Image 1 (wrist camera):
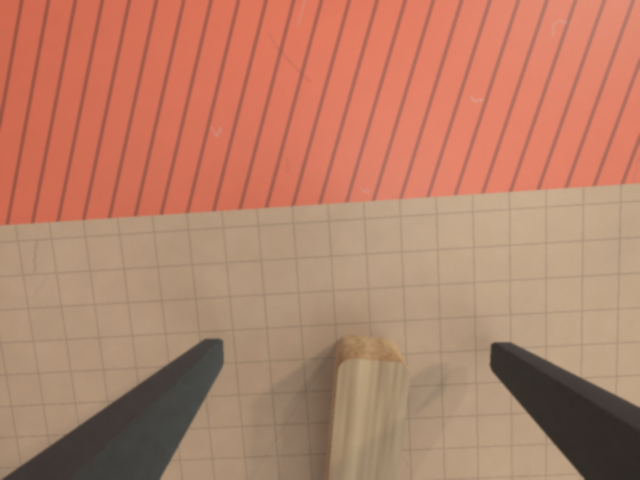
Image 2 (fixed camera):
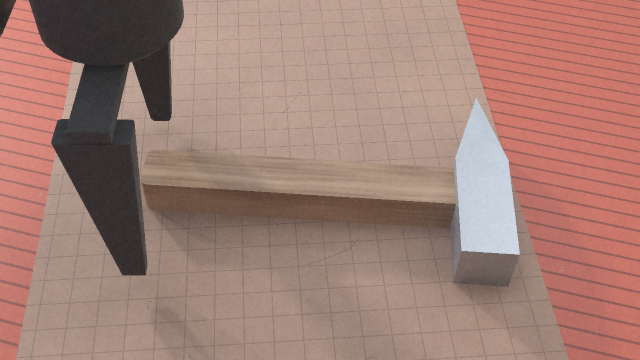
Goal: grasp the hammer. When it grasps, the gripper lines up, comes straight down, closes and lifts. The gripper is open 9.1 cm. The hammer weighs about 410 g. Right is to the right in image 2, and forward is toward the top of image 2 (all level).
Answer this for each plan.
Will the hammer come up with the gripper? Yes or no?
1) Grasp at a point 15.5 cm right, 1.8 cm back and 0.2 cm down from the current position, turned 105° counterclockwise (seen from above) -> Yes
